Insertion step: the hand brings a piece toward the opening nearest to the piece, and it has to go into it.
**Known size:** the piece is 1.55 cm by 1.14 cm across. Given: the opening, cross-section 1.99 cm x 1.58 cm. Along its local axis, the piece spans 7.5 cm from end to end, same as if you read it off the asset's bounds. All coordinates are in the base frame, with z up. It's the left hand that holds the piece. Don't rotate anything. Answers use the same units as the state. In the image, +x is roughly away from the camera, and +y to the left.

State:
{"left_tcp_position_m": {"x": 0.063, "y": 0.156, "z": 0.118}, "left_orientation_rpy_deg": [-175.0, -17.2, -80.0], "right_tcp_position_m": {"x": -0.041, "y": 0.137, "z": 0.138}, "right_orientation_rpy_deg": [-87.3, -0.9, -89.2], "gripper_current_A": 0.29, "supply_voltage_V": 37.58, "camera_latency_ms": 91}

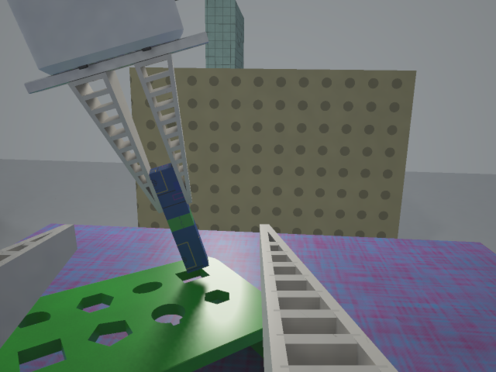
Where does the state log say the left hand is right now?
{"x": 0.063, "y": 0.156, "z": 0.118}
